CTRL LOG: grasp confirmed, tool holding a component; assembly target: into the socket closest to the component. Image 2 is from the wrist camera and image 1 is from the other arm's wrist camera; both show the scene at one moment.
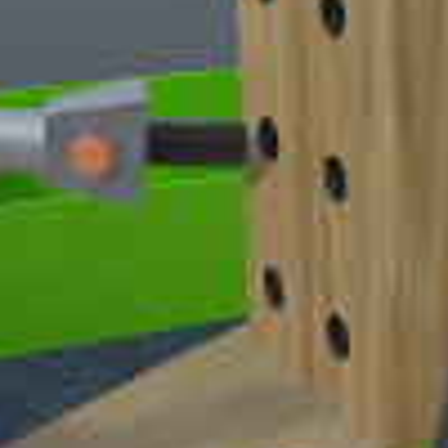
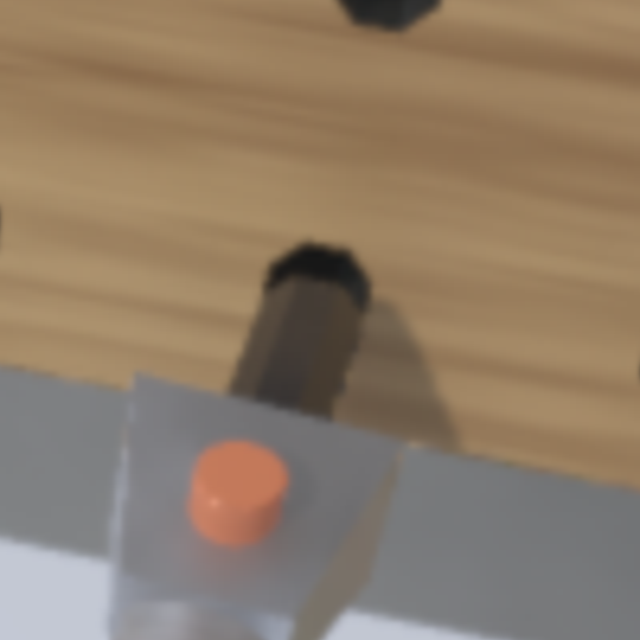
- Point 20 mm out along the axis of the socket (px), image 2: (291, 421)
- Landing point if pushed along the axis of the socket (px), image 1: (268, 139)
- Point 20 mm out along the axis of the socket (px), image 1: (149, 161)
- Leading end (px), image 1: (244, 143)
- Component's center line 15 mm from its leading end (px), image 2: (256, 471)
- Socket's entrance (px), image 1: (268, 138)
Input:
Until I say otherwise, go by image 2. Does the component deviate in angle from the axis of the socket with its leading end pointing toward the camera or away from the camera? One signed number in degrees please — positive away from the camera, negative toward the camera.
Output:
-19
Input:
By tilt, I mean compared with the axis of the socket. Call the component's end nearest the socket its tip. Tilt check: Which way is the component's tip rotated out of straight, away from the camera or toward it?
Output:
The tip is rotated 19° toward the camera.
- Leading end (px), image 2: (311, 317)
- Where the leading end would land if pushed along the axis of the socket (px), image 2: (316, 292)
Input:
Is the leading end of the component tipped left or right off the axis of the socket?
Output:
Right
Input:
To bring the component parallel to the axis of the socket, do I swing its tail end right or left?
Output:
Right
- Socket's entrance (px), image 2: (316, 292)
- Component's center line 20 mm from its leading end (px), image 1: (113, 142)
